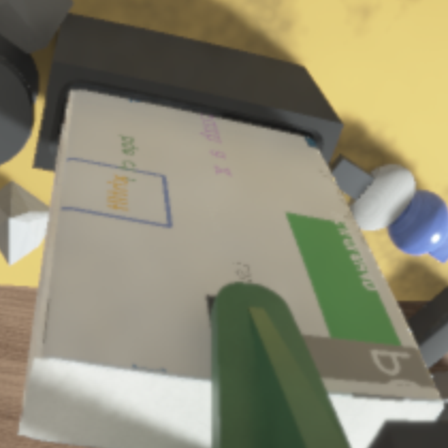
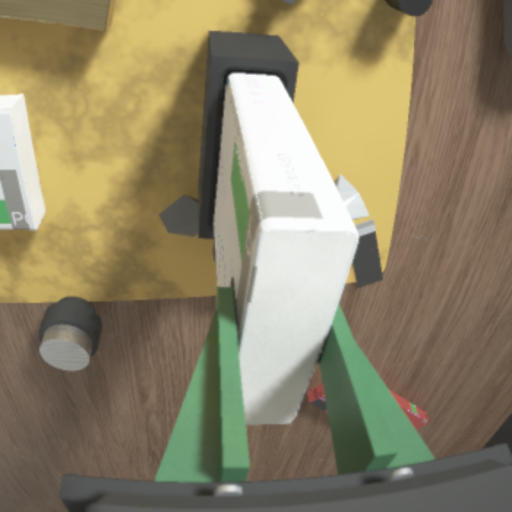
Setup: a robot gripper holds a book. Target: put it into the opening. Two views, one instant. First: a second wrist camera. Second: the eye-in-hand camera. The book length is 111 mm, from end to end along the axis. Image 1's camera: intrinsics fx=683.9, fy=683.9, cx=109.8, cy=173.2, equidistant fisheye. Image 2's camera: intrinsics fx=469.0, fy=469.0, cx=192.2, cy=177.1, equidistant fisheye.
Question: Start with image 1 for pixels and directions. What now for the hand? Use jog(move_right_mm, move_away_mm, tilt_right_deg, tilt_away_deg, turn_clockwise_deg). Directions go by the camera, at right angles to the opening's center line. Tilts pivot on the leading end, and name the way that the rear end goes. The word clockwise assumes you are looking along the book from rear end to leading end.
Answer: jog(-0.1, 0.0, 0, 0, 0)
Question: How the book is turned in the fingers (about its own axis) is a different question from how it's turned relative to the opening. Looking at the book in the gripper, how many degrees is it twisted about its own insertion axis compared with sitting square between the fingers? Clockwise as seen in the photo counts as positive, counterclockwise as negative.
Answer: 2°
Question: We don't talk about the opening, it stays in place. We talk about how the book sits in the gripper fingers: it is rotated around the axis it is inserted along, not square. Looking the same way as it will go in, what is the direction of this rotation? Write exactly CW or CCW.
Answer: CW
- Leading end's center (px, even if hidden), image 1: [189, 146]
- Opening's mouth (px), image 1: [189, 145]
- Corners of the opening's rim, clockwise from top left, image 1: [67, 82], [321, 136], [295, 202], [53, 155]
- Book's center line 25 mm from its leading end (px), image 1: [198, 187]
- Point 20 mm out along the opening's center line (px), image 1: [195, 177]
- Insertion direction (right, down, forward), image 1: [0.01, -0.50, 0.87]
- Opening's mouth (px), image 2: [245, 158]
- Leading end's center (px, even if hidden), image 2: [245, 158]
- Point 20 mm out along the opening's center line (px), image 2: [249, 179]
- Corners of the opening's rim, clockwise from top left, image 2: [224, 69], [284, 74], [261, 231], [210, 229]
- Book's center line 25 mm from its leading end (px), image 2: [250, 186]
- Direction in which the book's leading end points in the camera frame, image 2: [0.00, -0.49, 0.87]
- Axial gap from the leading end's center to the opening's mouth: 0.4 mm
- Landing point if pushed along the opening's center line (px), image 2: [245, 158]
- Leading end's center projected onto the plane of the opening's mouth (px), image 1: [189, 145]
